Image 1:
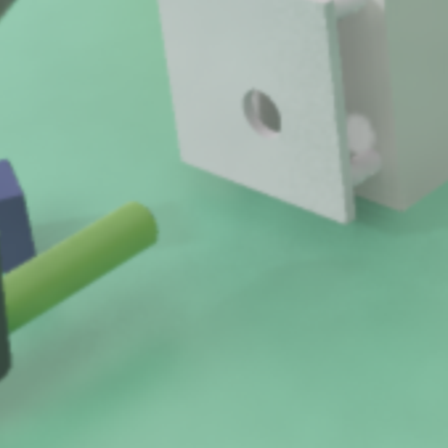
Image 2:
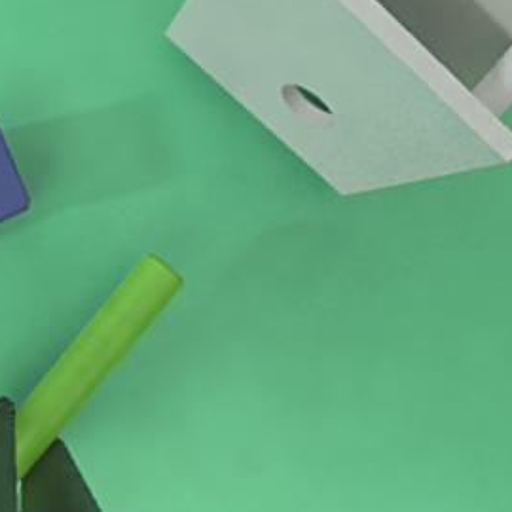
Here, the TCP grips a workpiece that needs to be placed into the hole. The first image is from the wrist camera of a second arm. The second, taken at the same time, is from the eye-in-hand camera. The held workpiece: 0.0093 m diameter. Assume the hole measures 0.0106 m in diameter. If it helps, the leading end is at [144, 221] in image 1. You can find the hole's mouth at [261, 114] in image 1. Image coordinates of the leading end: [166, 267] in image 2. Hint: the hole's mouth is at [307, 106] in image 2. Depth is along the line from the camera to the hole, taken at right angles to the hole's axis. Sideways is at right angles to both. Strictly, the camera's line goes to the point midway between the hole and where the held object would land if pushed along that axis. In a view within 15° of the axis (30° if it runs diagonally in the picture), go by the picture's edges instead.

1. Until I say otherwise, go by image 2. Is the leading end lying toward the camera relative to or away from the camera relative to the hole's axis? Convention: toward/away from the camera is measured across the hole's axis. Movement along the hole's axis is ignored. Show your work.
Image 2: leading end at [166, 267], hole at [307, 106]
Image 1: leading end at [144, 221], hole at [261, 114]
Let g be the gap along the axis, d the offset away from image 2's camera, and s the offset to the right in image 2
s ≈ -1.2 mm
In image 2 it looks 33.8 mm out along the axis: 0.93 g + 0.37 d = 33.8
In image 1 it looks 6.2 mm across the axis (down is positive): 0.9 d + 0.43 s = 6.2
Solving: g = 33.4 mm, d = 7.5 mm
Answer: Away
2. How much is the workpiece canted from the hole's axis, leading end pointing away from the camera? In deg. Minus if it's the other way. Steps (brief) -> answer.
If it were straight, the workpiece would be seen about 83° from end-on
It's seen about 83° from end-on
Its rear end leans 83 - 83 = 0°
Answer: 0
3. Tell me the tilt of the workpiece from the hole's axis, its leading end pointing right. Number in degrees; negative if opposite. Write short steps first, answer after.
Leading end at [166, 267]
30 mm back along its center line: [64, 390]
If it were straight, that would be at [64, 391]
The difference has a component of 0.2 px left
At about 5.16 px/mm, that's 0.2 / 5.16 = 0.0 mm
Its rear end leans asin(0.0 / 30) = 0° that way
Answer: 0
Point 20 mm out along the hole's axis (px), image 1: [189, 156]
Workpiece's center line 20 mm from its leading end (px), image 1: [62, 271]
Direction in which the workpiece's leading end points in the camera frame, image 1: [0.67, -0.37, 0.64]
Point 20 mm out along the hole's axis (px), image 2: [226, 204]
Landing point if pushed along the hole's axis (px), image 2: [290, 116]
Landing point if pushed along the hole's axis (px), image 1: [266, 147]
